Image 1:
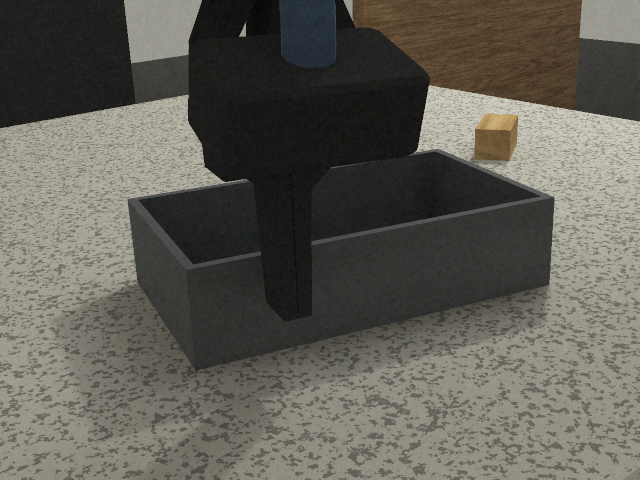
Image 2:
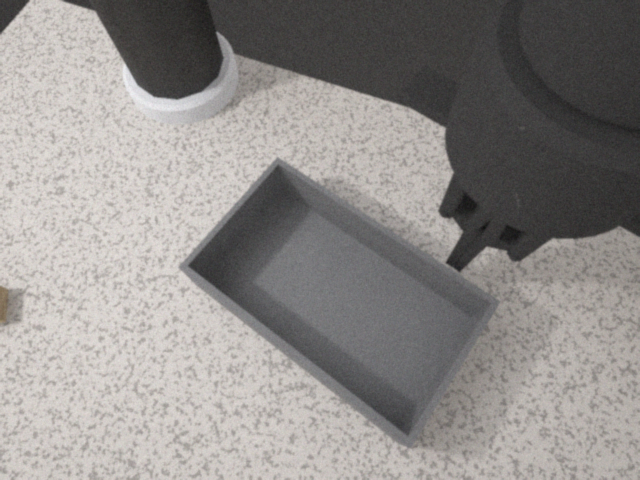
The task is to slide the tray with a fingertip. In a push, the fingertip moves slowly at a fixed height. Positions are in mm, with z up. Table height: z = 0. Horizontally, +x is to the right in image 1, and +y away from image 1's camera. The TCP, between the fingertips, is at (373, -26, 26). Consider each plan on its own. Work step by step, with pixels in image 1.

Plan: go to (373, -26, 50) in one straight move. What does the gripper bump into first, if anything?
Path of the gripper's tip: (288, 308) to (285, 247)
Height above the table: 26 mm to 50 mm
Nothing is in the way.
Answer: Nothing

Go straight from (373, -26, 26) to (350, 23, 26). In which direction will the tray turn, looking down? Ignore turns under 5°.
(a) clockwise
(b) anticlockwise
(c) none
Center of mass: (337, 254)
Path: (288, 308) to (239, 259)
Looking along the push, its line passes 50 mm left of the center of mass.
Pushing on the left turns it clockwise.
Answer: a

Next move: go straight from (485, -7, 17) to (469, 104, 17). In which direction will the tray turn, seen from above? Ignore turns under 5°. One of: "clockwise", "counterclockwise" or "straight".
Center of mass: (337, 254)
Path: (578, 298) to (486, 207)
Looking along the push, its line passes 83 mm right of the center of mass.
Pushing on the right turns it counterclockwise.
Answer: counterclockwise

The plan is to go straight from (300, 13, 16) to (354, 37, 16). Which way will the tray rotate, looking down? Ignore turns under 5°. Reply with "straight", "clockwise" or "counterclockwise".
Center of mass: (337, 254)
Path: (116, 296) to (251, 269)
The line of the push goes through the center of mass.
That leaves almost no lever to turn it.
Answer: straight

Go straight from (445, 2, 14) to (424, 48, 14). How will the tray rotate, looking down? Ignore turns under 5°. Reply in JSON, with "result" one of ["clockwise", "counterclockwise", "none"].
Center of mass: (337, 254)
Path: (472, 299) to (409, 258)
Looking along the push, its line passes 27 mm right of the center of mass.
Pushing on the right turns it counterclockwise.
Answer: {"result": "counterclockwise"}

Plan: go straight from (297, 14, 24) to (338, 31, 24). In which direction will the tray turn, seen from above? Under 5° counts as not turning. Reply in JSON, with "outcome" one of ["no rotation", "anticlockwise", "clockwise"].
Center of mass: (337, 254)
Path: (107, 277) to (212, 257)
The line of the push goes through the center of mass.
That leaves almost no lever to turn it.
Answer: {"outcome": "no rotation"}
